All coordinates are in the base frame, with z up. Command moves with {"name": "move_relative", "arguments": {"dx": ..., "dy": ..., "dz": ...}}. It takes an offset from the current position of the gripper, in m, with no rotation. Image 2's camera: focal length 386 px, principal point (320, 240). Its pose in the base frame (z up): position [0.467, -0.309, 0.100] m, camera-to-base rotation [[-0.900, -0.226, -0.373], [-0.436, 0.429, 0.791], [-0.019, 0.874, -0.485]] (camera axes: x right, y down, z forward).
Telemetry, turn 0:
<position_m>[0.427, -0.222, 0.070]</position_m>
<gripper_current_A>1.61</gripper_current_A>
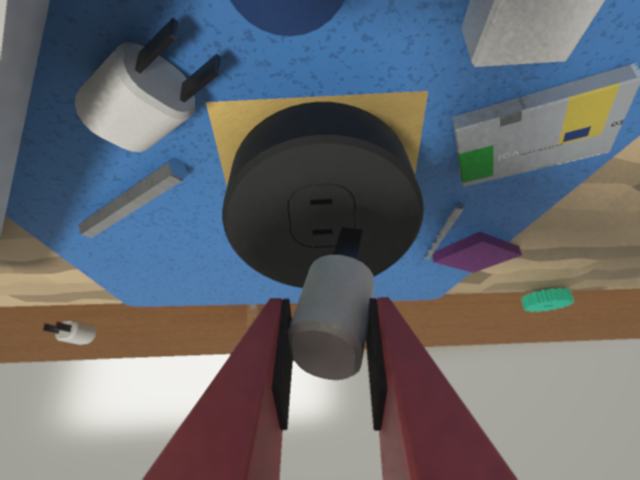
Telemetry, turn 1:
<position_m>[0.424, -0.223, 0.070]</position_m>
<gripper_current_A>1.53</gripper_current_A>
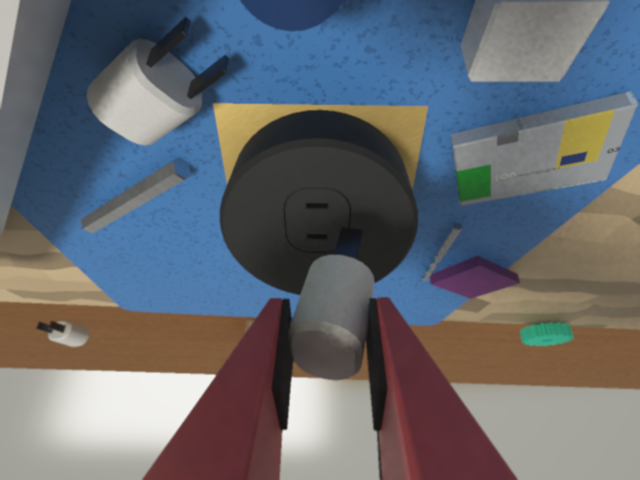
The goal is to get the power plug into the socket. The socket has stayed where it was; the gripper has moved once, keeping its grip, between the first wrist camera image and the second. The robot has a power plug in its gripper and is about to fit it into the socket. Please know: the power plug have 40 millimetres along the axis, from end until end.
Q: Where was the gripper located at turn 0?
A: [0.427, -0.222, 0.070]
